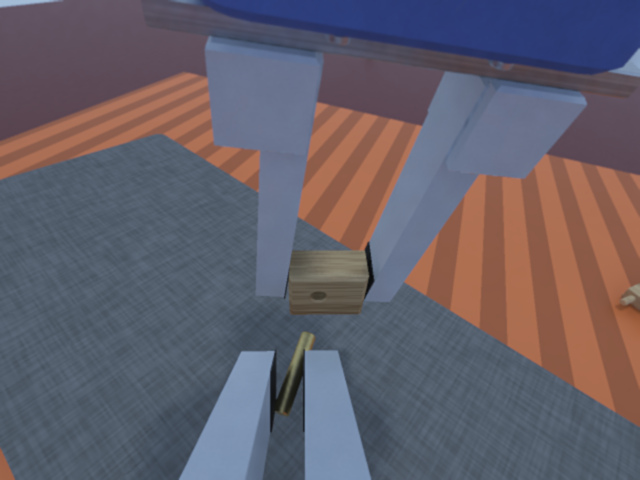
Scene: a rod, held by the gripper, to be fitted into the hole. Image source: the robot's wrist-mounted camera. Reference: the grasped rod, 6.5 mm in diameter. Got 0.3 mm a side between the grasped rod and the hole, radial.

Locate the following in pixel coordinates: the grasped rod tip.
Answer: (308, 334)
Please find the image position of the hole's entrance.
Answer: (318, 297)
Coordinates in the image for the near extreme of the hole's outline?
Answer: (318, 292)
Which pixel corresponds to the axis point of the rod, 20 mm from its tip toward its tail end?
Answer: (291, 382)
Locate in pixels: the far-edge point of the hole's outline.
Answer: (318, 301)
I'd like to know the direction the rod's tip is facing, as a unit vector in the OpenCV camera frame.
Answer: [0.31, -0.75, 0.59]
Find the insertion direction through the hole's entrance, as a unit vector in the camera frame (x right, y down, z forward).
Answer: [-0.03, -0.72, 0.70]
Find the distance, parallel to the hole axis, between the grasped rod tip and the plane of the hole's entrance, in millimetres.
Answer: 15.3 mm
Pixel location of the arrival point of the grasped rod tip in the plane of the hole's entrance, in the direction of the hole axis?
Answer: (308, 303)
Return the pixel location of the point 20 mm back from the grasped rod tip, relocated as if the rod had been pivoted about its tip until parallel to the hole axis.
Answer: (309, 382)
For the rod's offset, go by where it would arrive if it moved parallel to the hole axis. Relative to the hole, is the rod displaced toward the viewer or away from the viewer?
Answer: Away from the viewer
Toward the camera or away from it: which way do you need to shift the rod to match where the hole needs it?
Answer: Toward
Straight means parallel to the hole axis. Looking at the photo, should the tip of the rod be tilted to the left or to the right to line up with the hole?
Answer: To the left.
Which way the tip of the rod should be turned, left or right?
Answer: It should be turned to the left.
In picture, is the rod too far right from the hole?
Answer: No
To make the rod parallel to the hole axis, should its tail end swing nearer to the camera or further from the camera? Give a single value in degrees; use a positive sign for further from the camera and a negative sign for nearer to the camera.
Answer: -6
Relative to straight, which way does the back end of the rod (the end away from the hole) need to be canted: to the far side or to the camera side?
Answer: Camera side
